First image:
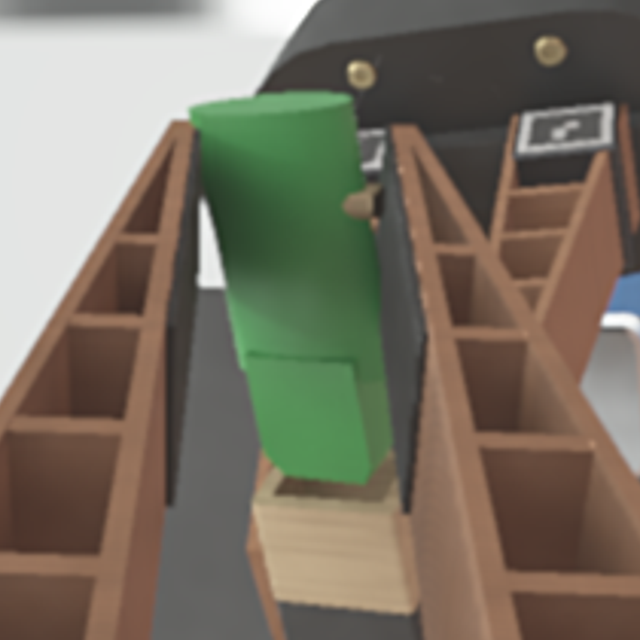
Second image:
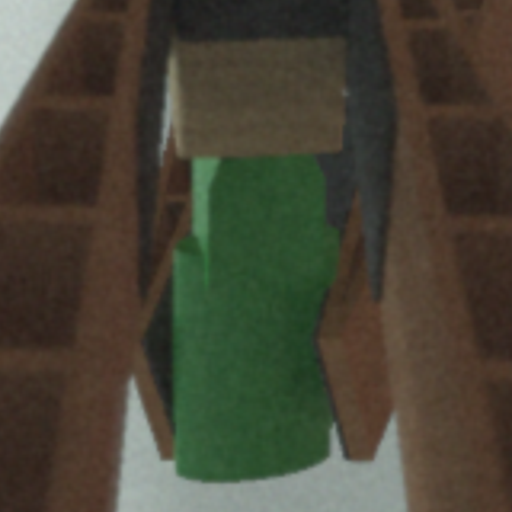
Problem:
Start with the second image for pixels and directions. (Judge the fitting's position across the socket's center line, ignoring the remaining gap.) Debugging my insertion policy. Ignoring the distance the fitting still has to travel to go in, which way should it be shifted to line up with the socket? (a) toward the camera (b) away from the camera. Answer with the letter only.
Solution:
a
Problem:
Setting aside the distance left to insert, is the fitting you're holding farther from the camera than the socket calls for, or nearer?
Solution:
Farther
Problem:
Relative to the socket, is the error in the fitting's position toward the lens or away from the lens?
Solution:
Away from the lens
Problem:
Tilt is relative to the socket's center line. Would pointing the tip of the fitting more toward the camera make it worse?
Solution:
No
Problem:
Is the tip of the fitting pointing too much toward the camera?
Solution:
No
